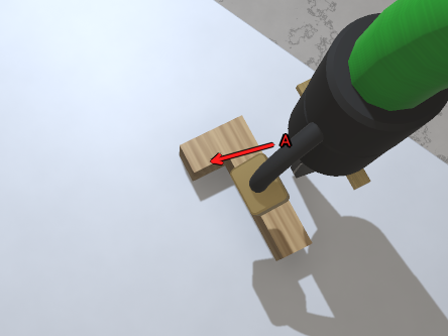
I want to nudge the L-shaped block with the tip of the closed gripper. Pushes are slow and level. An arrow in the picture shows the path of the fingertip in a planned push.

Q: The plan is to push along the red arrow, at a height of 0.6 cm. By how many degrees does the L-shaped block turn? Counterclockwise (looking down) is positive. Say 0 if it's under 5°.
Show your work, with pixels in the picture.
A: The push goes from (272, 144) to (212, 161).
In the picture, it goes mostly left.
The center of mass is at (247, 181).
The push's line passes above the center of mass.
Pushing left, above the center of mass, turns it counterclockwise.
Answer: 30
